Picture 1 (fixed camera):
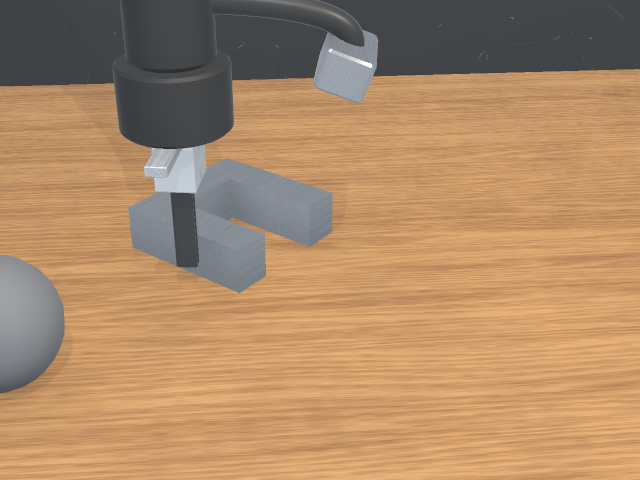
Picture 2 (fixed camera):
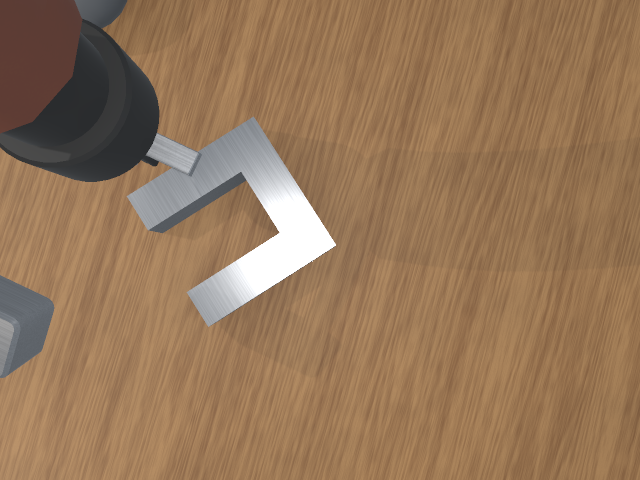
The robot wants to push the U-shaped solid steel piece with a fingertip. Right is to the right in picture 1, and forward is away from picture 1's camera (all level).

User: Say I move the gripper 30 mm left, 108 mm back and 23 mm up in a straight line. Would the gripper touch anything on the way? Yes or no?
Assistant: No
